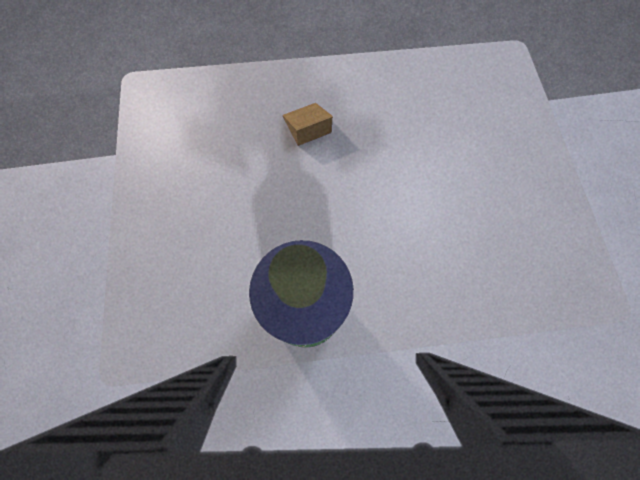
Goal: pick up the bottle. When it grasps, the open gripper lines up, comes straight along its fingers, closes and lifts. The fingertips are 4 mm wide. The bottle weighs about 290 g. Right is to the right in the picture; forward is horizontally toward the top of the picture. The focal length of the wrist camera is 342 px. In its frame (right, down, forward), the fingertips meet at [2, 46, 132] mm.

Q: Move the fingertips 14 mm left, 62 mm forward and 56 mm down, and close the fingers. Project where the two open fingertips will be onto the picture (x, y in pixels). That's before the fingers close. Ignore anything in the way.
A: [240, 249] and [356, 247]

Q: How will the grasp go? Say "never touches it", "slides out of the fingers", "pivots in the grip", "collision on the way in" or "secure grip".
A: secure grip

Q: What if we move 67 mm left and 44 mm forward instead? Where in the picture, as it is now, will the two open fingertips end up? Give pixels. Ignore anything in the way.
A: [86, 250] and [250, 249]

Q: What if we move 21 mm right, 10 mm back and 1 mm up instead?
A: [289, 388] and [472, 384]

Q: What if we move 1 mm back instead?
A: [236, 364] and [415, 361]

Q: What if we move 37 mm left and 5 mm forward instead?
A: [140, 348] and [319, 345]

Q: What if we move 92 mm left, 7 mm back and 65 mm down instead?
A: [95, 372] and [220, 369]

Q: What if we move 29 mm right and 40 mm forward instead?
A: [312, 261] and [475, 259]

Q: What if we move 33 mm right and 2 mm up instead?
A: [321, 361] and [501, 358]
